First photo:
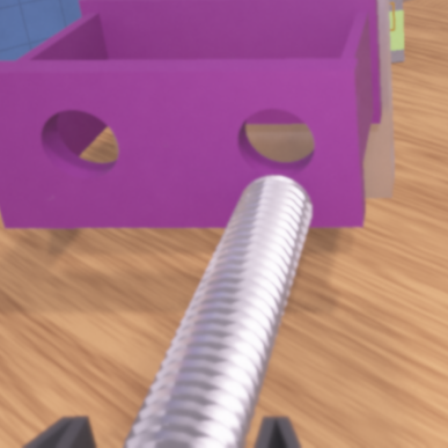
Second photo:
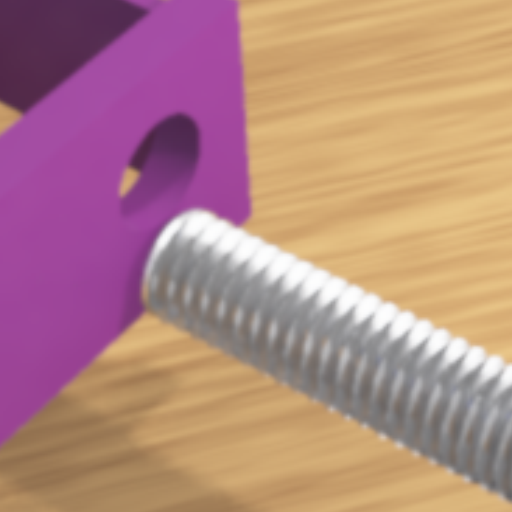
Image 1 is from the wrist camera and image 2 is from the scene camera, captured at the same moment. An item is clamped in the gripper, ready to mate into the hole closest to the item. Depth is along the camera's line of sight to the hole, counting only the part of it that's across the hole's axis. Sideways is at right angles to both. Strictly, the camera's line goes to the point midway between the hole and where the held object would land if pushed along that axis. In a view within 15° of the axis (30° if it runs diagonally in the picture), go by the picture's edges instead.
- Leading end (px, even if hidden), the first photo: (277, 205)
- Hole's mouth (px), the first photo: (276, 144)
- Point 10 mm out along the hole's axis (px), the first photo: (266, 165)
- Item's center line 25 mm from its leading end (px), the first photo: (251, 273)
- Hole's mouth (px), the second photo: (160, 172)
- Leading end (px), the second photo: (174, 261)
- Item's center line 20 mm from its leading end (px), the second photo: (297, 324)
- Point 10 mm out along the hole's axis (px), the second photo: (222, 203)
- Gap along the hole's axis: 0.0018 m
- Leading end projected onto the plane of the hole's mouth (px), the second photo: (164, 256)
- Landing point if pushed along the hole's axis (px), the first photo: (278, 201)

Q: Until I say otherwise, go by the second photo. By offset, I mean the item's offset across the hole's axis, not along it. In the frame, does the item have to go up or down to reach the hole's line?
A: It has to go up in the frame.

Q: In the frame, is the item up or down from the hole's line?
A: It's down from the line in the frame.

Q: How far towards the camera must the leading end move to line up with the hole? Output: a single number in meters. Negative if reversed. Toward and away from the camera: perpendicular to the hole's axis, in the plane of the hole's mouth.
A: 0.0105

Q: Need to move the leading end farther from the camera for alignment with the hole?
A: No

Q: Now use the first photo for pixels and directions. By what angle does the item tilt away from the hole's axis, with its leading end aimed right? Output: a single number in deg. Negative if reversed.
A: 0
